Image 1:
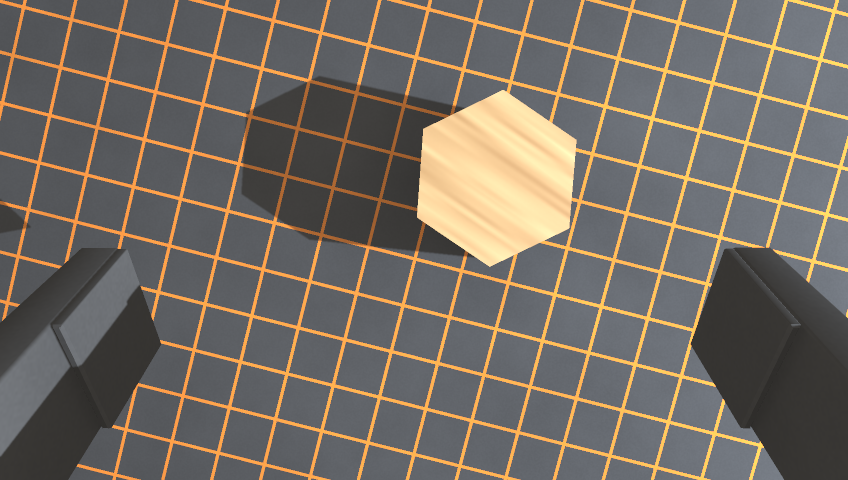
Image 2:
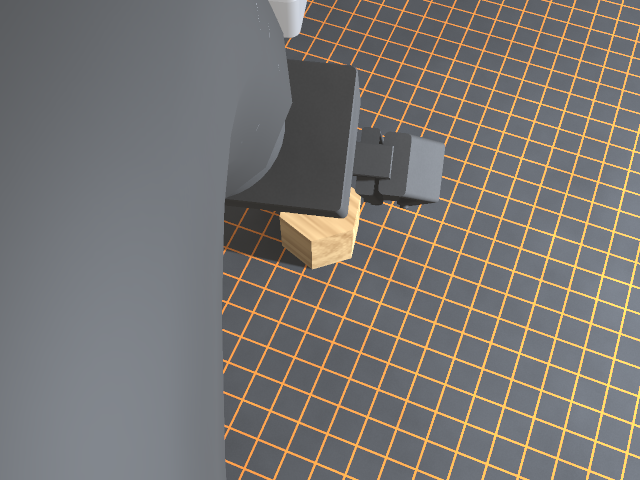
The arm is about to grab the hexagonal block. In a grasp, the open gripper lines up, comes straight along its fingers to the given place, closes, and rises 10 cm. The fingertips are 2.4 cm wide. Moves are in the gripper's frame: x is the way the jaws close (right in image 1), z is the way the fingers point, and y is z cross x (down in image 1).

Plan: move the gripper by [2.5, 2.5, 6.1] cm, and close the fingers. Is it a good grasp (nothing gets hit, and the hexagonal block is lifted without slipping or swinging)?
No

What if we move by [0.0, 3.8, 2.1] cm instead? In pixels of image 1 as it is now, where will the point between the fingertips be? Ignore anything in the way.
[425, 361]
